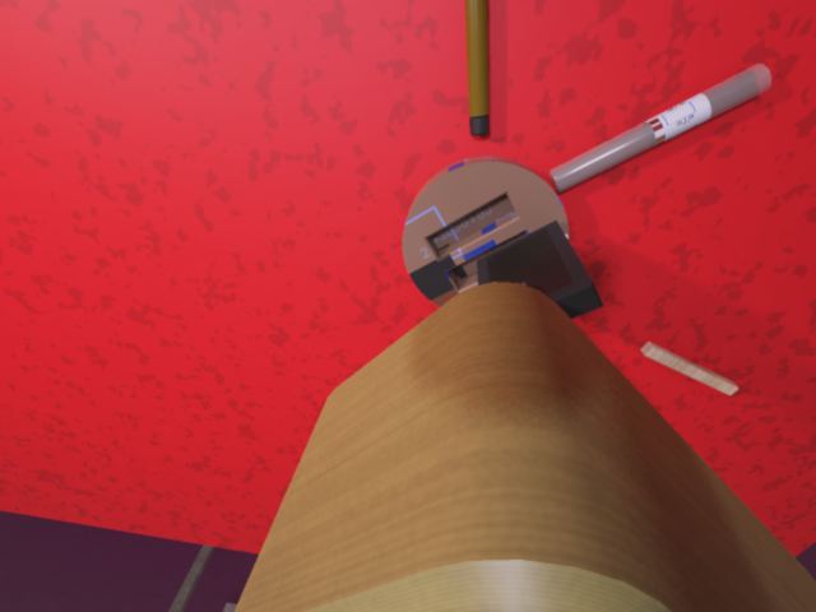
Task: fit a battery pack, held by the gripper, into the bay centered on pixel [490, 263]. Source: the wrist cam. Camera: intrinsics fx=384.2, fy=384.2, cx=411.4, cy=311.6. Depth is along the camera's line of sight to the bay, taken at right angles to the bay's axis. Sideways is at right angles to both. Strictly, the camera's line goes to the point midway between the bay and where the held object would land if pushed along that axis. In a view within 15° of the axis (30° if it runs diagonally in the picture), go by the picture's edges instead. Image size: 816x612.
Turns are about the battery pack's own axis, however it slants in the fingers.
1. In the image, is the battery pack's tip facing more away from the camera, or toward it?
away
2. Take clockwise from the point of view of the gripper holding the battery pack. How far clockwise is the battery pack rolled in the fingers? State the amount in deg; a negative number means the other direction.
13
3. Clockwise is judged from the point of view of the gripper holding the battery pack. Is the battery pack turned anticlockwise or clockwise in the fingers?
clockwise
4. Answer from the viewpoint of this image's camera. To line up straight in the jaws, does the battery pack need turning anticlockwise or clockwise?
anticlockwise
